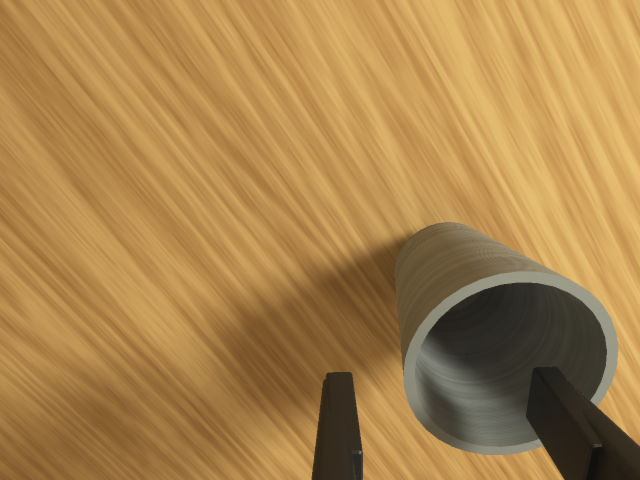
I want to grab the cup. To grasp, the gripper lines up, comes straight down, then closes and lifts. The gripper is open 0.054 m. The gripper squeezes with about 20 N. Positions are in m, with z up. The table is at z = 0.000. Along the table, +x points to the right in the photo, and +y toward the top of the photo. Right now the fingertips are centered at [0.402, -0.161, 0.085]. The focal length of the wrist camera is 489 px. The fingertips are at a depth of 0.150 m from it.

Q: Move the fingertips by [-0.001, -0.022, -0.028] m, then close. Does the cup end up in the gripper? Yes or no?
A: No

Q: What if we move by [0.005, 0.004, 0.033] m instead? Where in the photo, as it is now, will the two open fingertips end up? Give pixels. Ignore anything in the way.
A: [383, 470] and [607, 463]

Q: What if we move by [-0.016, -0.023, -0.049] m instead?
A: [304, 368] and [433, 364]

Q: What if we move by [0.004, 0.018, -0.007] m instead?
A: [364, 335] and [539, 330]

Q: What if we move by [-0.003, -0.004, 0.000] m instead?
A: [341, 408] and [516, 404]

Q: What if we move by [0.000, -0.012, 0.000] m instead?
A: [351, 429] and [522, 425]

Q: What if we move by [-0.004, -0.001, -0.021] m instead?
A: [335, 360] and [491, 356]
